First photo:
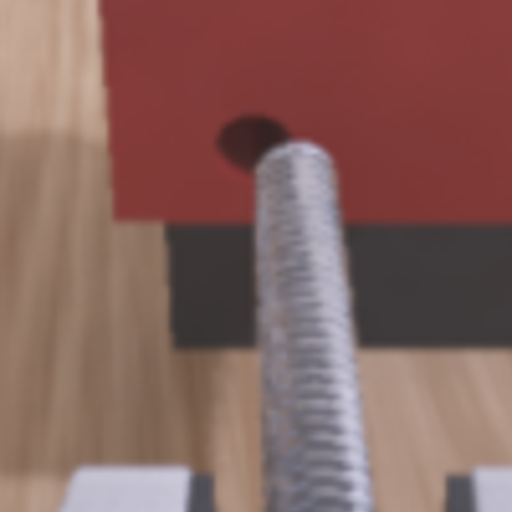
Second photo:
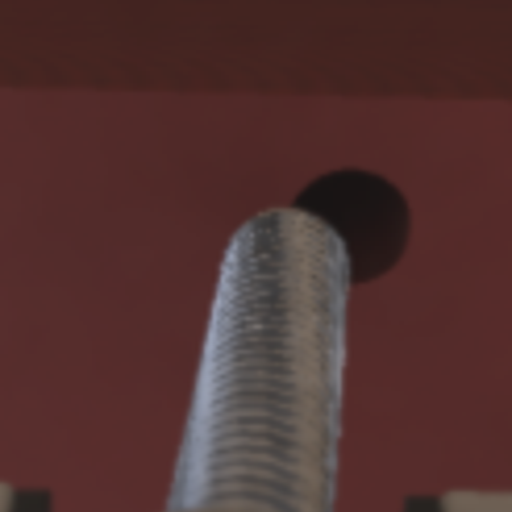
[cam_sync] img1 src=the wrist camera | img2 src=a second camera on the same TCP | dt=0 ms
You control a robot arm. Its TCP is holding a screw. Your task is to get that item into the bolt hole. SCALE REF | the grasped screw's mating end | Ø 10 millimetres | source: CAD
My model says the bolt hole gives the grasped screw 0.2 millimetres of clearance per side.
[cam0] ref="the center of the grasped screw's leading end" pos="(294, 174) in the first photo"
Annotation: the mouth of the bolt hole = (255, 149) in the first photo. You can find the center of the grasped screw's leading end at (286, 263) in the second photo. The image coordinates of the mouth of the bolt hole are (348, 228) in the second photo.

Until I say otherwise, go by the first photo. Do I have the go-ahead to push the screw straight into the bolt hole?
Not yet. Tilt the screw's back end 4 deg to the left and 2 deg nearer to the camera, pivoting on its tip. Shift the screw 5.2 mm to the left and 0.9 mm further from the camera. Then slide it straight in.
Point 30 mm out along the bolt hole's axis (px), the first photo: (237, 324)
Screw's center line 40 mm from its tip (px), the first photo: (315, 465)
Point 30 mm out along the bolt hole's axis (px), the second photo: (370, 413)
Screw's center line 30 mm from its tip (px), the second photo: (260, 443)
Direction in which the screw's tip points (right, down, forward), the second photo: [0.06, -0.50, 0.87]
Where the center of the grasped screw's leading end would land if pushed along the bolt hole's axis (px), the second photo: (285, 232)
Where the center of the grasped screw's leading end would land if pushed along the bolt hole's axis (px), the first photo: (296, 146)
